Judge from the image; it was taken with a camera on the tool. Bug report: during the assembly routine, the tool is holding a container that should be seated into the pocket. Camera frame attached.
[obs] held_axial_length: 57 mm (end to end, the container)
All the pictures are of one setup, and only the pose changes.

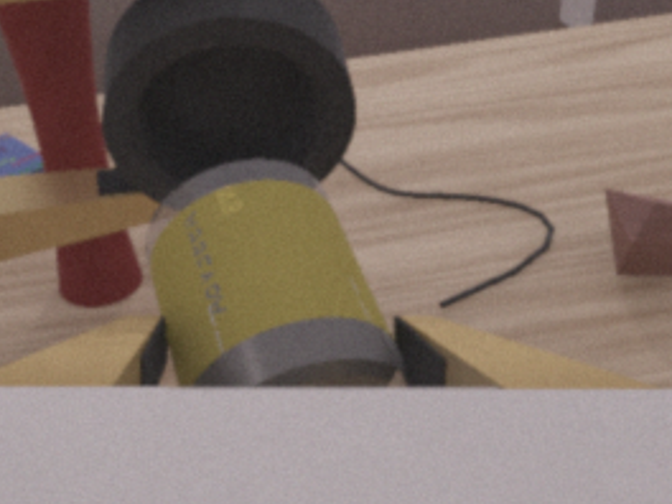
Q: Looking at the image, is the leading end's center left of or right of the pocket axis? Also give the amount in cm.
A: left, 0.10 cm
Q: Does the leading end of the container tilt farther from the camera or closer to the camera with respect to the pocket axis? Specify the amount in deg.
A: closer, 1°
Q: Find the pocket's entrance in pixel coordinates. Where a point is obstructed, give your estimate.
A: [230, 127]
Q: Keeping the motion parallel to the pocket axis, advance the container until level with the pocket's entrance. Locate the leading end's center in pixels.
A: [227, 135]
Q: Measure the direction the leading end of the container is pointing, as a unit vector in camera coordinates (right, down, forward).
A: [-0.24, -0.72, 0.65]

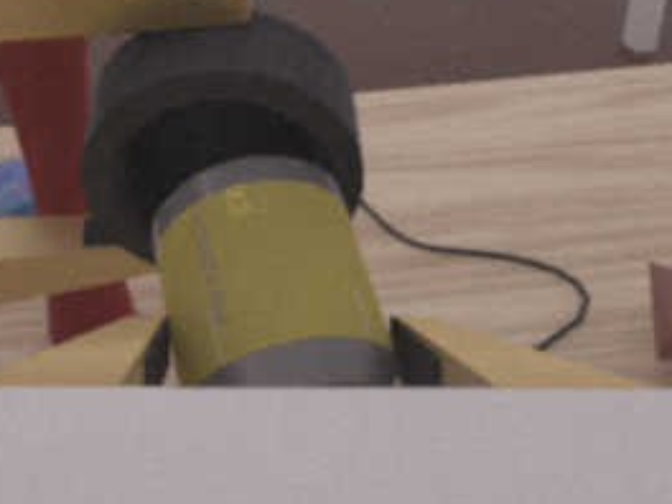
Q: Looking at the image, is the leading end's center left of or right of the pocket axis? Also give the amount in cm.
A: right, 0.53 cm
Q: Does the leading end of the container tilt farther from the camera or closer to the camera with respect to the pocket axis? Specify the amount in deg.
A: closer, 7°
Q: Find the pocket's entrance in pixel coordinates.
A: [222, 187]
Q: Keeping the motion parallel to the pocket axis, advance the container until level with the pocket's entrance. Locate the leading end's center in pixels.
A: [245, 200]
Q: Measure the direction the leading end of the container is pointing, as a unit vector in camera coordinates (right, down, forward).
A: [-0.19, -0.80, 0.57]

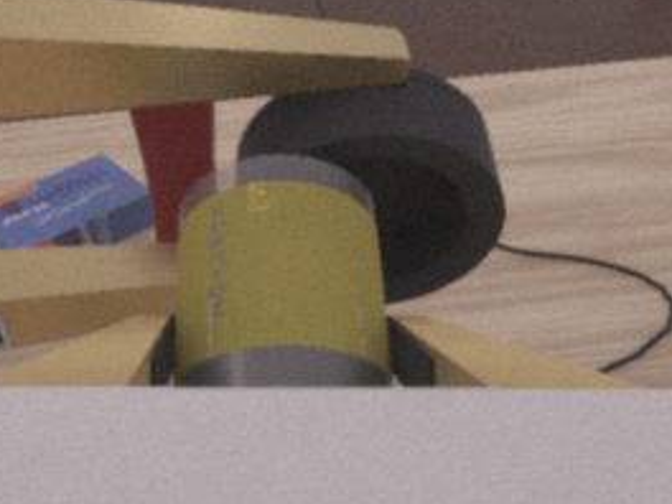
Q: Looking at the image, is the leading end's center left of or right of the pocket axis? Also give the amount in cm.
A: left, 2.08 cm
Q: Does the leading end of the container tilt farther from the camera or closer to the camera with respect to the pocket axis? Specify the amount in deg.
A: closer, 5°
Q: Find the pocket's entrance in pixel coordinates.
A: [368, 231]
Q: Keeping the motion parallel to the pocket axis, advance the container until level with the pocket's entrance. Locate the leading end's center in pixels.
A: [275, 195]
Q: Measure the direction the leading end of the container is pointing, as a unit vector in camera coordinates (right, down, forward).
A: [0.00, -0.83, 0.56]

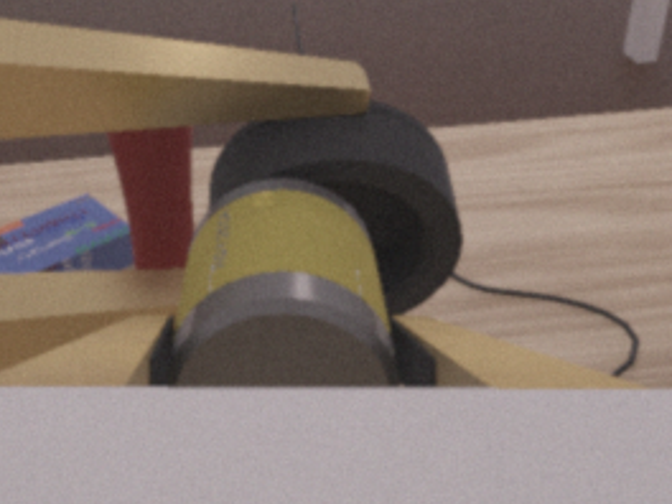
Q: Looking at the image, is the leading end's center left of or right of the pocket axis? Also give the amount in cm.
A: left, 1.29 cm
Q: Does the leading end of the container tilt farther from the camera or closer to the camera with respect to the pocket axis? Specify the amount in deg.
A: farther, 20°
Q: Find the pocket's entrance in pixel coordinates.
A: [333, 254]
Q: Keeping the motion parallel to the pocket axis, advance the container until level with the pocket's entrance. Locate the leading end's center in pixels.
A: [279, 231]
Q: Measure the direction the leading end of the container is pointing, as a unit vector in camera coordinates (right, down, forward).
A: [0.05, -0.46, 0.89]

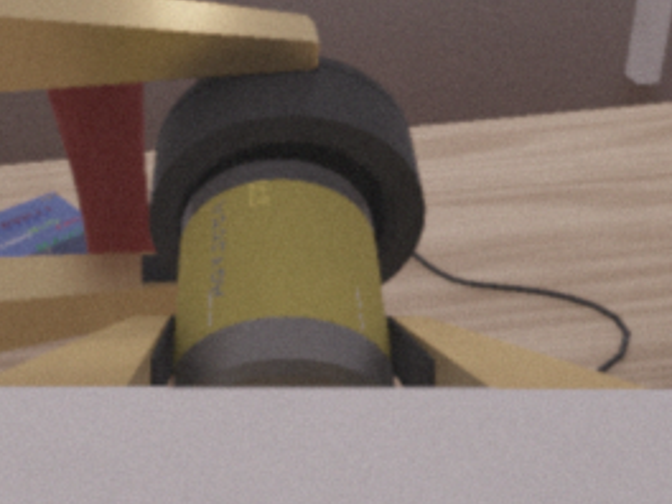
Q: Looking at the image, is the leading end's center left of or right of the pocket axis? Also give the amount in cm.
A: left, 0.23 cm
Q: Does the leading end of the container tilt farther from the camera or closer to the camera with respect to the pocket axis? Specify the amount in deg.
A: 0°
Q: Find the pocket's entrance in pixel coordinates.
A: [286, 226]
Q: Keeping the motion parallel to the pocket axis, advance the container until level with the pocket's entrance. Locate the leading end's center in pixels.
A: [276, 224]
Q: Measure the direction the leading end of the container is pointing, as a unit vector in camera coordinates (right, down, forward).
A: [0.01, -0.71, 0.70]

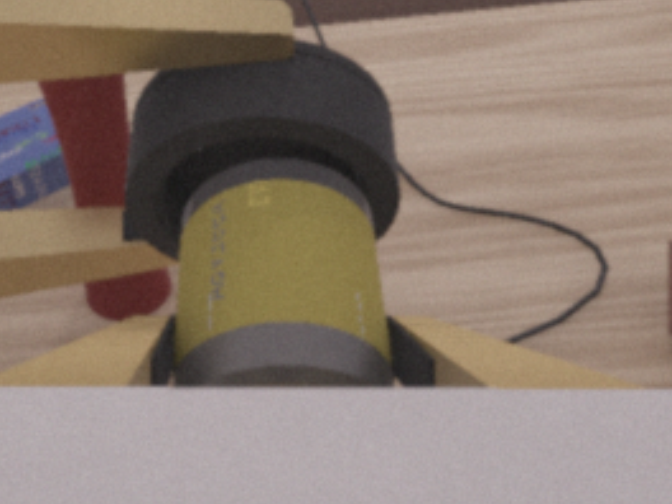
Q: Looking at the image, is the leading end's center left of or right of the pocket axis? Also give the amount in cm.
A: right, 0.33 cm
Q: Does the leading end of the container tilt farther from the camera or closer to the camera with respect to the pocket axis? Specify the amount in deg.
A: farther, 10°
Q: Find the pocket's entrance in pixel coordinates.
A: [261, 208]
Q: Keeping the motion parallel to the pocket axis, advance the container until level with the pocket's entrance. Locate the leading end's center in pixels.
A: [276, 206]
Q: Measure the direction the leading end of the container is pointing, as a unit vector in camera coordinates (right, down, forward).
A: [0.01, -0.74, 0.68]

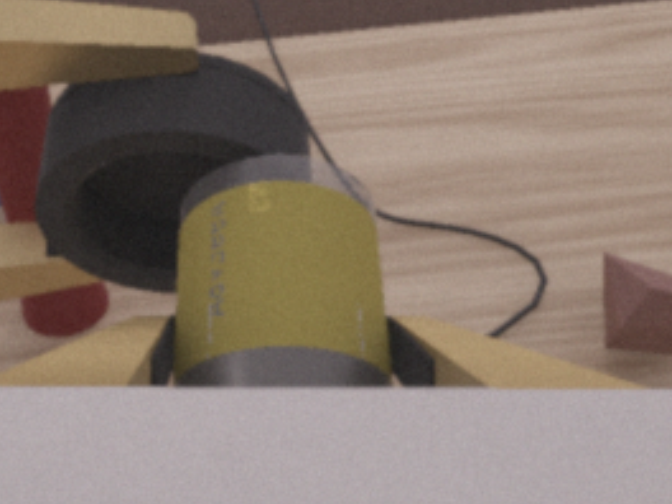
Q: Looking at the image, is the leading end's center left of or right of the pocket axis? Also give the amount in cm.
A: right, 2.31 cm
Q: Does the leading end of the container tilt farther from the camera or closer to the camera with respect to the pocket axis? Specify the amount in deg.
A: 0°
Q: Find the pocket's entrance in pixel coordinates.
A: [174, 222]
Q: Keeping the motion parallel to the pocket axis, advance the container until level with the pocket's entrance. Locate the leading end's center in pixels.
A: [277, 209]
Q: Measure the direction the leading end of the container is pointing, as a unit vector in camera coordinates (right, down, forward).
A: [0.01, -0.83, 0.55]

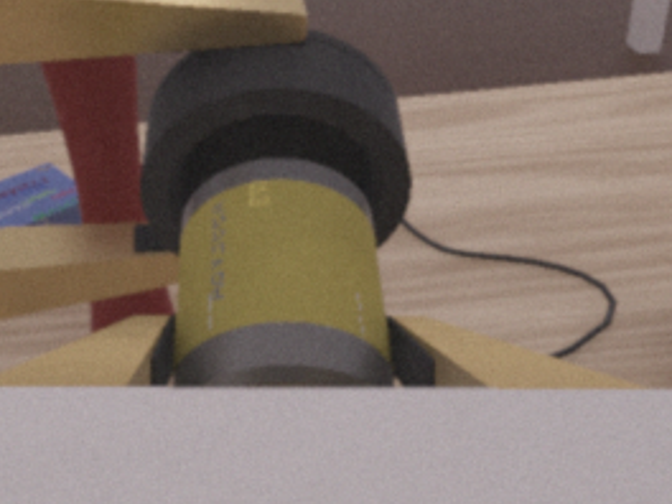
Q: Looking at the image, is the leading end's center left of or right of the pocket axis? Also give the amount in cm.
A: 0.00 cm
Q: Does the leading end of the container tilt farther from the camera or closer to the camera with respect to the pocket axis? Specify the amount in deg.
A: 0°
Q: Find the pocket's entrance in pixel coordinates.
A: [275, 197]
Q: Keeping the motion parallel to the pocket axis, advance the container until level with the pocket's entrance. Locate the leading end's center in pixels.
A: [275, 197]
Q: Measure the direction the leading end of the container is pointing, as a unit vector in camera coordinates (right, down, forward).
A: [0.01, -0.74, 0.68]
